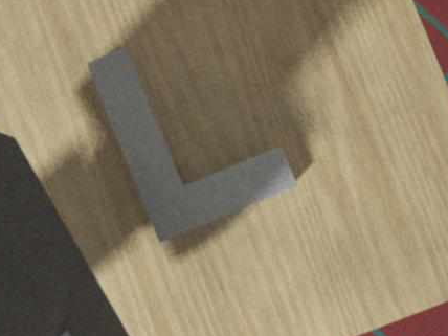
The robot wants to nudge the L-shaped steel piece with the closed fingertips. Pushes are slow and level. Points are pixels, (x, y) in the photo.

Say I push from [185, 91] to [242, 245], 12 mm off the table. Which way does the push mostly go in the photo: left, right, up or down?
down

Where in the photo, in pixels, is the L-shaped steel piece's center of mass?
[177, 159]

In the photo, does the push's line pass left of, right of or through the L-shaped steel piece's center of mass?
Right of it

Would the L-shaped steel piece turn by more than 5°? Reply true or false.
true
